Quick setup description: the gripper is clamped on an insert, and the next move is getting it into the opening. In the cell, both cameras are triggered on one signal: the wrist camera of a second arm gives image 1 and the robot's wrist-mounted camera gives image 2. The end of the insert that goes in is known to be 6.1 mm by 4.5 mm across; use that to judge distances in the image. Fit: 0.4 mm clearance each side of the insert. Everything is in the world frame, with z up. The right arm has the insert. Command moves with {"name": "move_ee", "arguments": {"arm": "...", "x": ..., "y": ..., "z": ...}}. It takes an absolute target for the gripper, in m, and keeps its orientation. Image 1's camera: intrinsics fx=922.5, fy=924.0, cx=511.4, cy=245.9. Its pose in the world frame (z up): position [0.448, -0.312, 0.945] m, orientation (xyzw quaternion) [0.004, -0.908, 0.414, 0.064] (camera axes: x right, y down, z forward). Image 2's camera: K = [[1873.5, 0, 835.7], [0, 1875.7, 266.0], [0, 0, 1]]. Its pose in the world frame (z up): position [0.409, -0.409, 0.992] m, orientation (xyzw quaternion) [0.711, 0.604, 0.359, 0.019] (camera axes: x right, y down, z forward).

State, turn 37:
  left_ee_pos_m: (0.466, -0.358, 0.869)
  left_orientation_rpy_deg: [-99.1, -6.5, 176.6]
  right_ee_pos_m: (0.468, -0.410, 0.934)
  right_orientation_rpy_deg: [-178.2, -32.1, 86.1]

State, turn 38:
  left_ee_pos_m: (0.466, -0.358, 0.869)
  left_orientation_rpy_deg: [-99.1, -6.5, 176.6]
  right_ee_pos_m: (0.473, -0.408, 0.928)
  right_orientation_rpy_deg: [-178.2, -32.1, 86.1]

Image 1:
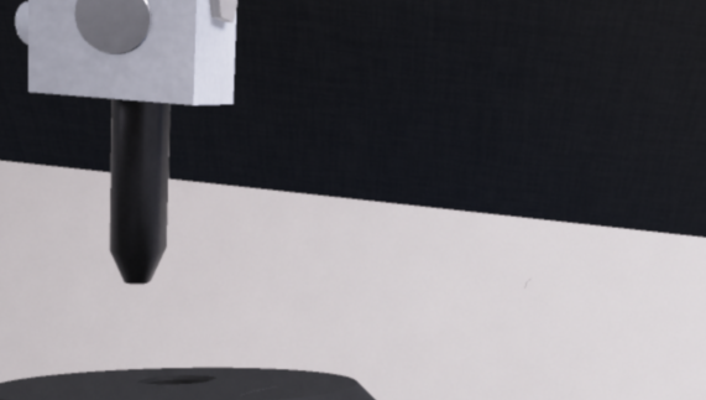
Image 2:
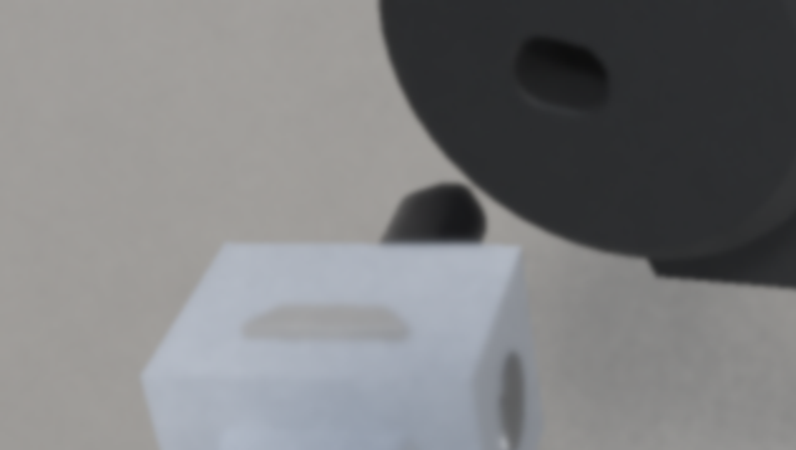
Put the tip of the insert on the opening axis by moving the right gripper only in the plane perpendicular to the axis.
{"name": "move_ee", "arguments": {"arm": "right", "x": 0.468, "y": -0.405, "z": 0.932}}

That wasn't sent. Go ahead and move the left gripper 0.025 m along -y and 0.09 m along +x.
{"name": "move_ee", "arguments": {"arm": "left", "x": 0.556, "y": -0.383, "z": 0.869}}

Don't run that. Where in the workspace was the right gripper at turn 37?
(0.468, -0.410, 0.934)
